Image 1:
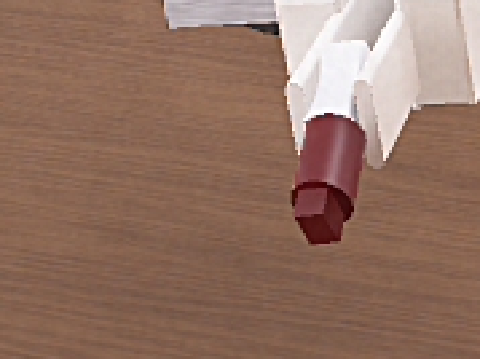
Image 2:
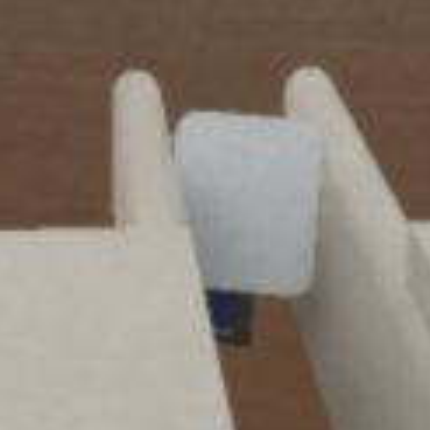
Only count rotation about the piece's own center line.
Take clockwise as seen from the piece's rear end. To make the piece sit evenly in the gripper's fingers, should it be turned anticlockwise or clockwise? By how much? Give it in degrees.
Anticlockwise, 6°
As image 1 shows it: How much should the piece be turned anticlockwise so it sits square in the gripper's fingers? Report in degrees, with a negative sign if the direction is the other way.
-6
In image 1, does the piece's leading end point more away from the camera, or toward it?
Toward
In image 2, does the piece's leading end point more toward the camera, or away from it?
Away
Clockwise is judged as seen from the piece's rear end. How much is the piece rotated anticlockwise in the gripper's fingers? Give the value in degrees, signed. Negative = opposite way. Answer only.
-6
